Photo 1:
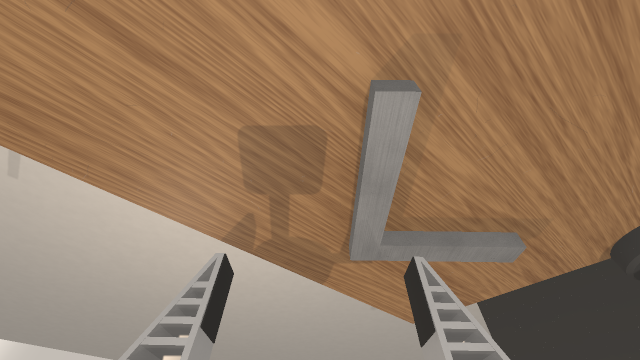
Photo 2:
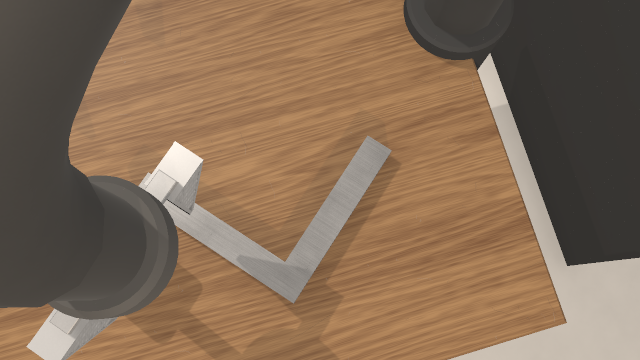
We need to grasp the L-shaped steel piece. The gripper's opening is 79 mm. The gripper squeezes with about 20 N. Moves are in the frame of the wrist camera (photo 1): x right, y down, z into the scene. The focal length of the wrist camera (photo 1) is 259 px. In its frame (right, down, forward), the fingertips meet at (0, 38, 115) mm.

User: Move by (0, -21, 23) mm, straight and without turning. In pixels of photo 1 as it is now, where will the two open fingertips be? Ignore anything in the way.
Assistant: (246, 210) and (393, 213)

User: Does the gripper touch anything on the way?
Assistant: No

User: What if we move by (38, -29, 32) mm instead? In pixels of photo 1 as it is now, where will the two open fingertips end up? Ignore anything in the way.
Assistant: (317, 194) and (455, 197)

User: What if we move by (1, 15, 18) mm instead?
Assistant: (243, 281) and (397, 284)
